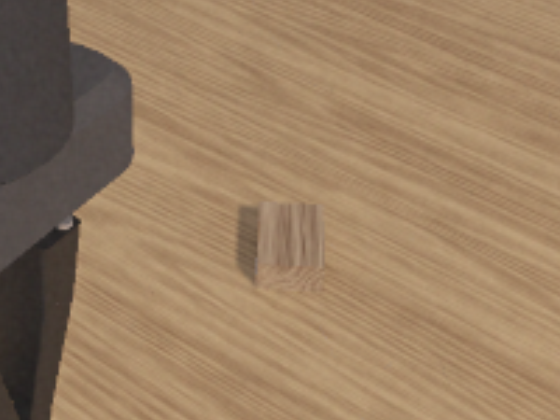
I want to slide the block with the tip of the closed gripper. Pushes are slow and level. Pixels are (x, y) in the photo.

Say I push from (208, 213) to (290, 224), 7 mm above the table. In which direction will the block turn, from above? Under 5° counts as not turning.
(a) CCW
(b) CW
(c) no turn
b
